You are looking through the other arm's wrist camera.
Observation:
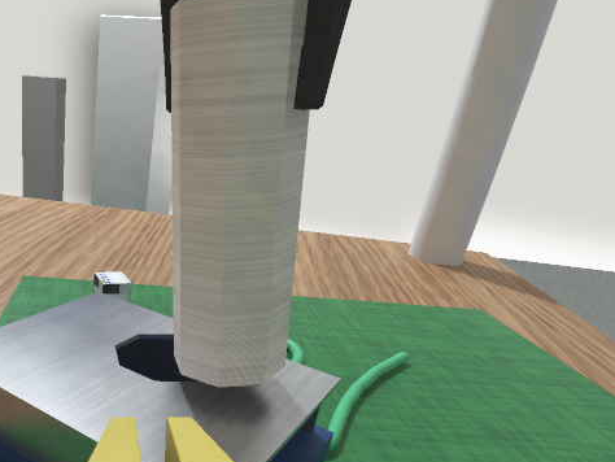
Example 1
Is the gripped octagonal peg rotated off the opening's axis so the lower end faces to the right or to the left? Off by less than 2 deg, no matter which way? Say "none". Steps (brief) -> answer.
Lower end at [227, 361]
50 mm back along its center line: [232, 227]
If it were straight, that would be at [253, 228]
The difference has a component of 20.0 px to the left
At about 3.1 px/mm, that's 20.0 / 3.1 = 6.5 mm
Its back end leans asin(6.5 / 50) = 7° that way, so its lower end points to the right
=> right
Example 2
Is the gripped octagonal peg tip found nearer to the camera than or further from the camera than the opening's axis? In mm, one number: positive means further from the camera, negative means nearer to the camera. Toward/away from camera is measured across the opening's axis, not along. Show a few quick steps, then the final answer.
Lower end at [227, 361], opening at [166, 355]
Gap along the axis ≈ 6.8 mm
Pushed straight in, it lands at [224, 377]
Its miss has a component of 12.5 px nearer to the camera
Scale that way ≈ 1.19 px/mm
Offset = 12.5 / 1.19 = 10.5 mm
=> -10.5
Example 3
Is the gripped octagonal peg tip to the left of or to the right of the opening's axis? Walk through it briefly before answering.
Lower end at [227, 361], opening at [166, 355]
Gap along the axis ≈ 6.8 mm
Pushed straight in, it lands at [224, 377]
Its miss has a component of 60.4 px to the right
Scale that way ≈ 2.6 px/mm
Offset = 60.4 / 2.6 = 23.2 mm
=> right
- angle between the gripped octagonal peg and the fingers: 7 deg
